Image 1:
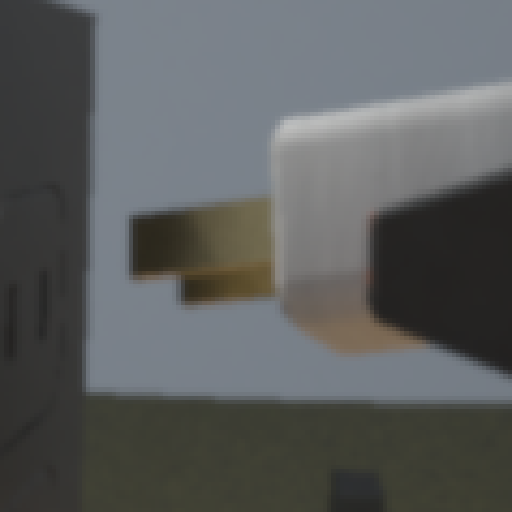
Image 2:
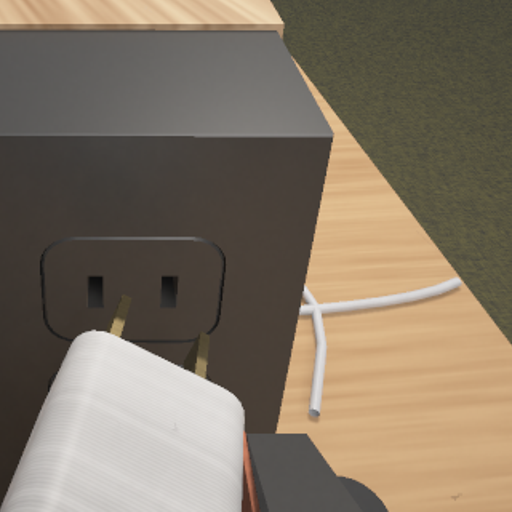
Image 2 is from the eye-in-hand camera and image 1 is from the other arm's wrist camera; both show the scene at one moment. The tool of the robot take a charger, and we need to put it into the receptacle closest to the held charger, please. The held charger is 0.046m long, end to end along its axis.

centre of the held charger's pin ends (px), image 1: (155,263)
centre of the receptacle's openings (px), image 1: (28,314)
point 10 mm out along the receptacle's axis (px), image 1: (126,320)
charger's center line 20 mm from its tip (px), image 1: (347,239)
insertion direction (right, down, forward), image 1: [-0.96, -0.02, 0.27]
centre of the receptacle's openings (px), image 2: (132,292)
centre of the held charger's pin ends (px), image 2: (158,328)
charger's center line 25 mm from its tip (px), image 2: (126,470)
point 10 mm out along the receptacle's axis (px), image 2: (134,340)
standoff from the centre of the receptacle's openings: 12.2 mm
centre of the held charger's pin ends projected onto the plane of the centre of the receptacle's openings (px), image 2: (153,269)
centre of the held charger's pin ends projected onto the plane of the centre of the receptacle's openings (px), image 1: (38,257)
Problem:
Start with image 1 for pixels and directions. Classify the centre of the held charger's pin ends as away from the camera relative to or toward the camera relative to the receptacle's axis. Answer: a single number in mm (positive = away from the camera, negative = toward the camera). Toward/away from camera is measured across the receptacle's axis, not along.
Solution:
2.7
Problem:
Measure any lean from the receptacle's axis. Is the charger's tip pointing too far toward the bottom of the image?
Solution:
Yes
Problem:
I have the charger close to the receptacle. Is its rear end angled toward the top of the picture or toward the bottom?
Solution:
Top
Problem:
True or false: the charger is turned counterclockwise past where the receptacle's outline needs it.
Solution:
False
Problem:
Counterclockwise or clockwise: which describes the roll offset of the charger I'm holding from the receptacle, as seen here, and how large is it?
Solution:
Clockwise, 20°.
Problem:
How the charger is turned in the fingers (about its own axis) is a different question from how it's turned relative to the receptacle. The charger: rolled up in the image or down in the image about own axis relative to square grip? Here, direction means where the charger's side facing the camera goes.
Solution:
up
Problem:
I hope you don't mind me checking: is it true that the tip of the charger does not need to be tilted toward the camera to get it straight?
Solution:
No
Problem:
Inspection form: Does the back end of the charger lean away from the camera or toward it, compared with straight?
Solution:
The back end leans 14° toward the camera.
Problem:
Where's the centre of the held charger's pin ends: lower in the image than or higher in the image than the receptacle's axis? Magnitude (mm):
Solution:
higher, 5.9 mm
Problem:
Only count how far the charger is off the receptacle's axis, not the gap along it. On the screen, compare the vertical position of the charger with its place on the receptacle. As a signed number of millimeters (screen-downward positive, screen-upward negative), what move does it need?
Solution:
+5.9 mm
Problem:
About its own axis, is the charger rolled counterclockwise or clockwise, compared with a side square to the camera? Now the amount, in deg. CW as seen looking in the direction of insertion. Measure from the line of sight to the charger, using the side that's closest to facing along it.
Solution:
clockwise, 16 deg
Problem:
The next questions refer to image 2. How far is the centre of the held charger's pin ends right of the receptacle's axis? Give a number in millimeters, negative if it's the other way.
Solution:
3.9
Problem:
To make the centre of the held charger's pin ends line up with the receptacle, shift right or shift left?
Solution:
left
